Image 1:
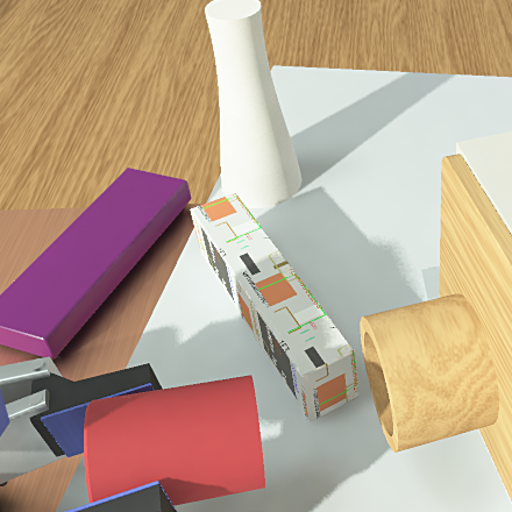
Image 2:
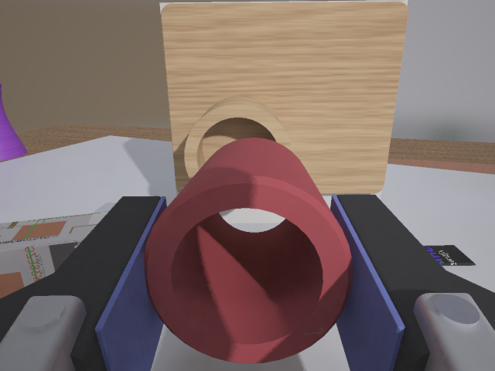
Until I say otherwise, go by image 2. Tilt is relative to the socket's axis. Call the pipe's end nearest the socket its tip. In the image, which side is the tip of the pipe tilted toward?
Right
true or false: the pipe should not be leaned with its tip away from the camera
true
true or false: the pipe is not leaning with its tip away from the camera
false
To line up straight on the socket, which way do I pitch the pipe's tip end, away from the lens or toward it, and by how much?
Toward the lens, 5°
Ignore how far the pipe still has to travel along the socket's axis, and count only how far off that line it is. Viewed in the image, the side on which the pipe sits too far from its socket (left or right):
Right
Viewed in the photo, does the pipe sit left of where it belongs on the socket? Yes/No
No
